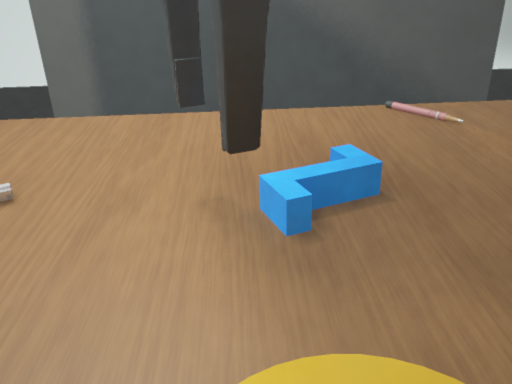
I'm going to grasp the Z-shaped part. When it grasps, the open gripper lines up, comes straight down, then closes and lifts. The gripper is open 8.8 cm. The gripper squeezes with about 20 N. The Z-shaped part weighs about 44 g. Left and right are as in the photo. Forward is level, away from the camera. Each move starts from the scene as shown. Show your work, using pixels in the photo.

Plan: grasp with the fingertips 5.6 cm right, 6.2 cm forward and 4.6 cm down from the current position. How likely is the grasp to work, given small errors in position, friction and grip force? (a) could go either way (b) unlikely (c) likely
Open fingertips: (274, 139) and (328, 178)
Their height above the table: 1.3 cm
Way in: a finger hits the Z-shaped part at (318, 167).
Answer: b

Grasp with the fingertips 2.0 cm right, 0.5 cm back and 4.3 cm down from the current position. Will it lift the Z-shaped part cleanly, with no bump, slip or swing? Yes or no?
Open fingertips: (225, 168) and (278, 226)
Their height above the table: 1.7 cm
Way in: clear.
Between the pads: nothing. They close 0.2 cm to the side of it.
Answer: No
